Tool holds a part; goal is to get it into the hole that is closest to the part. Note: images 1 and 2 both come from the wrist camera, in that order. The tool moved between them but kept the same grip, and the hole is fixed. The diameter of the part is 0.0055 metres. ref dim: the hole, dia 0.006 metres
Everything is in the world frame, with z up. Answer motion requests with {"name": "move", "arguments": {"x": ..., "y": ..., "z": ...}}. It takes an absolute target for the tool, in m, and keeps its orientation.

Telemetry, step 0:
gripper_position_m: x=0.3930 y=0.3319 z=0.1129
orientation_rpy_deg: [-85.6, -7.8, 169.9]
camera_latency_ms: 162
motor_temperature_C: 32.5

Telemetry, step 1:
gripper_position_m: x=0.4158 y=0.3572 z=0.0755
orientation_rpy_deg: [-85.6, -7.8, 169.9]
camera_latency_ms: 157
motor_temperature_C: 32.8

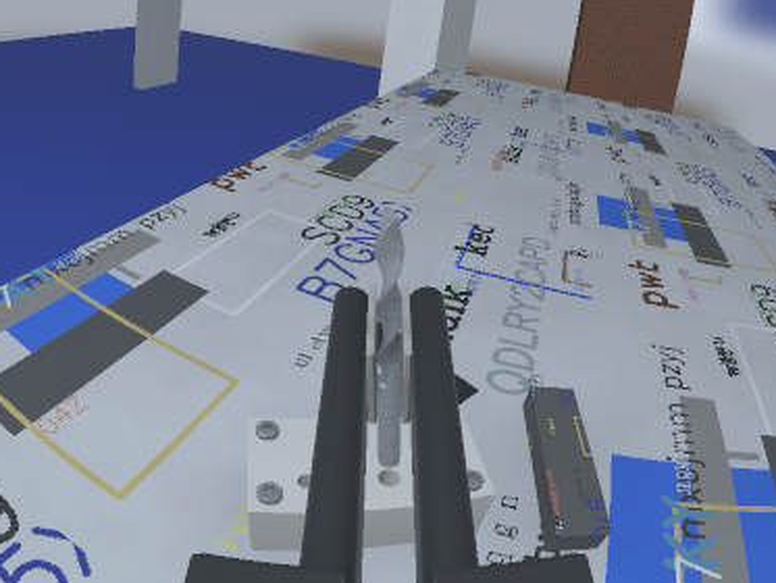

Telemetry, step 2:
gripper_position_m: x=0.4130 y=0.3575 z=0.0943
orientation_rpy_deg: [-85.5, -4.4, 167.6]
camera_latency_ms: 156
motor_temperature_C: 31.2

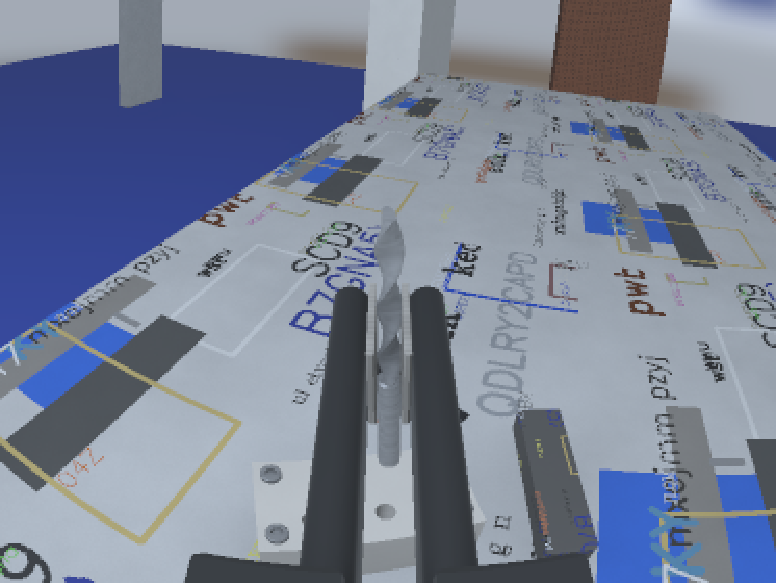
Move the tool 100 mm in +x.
{"name": "move", "arguments": {"x": 0.5130, "y": 0.3575, "z": 0.0943}}
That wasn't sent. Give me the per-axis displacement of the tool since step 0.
x=0.0200 y=0.0256 z=-0.0186
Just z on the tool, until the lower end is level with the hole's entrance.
{"name": "move", "arguments": {"x": 0.4130, "y": 0.3575, "z": 0.0691}}
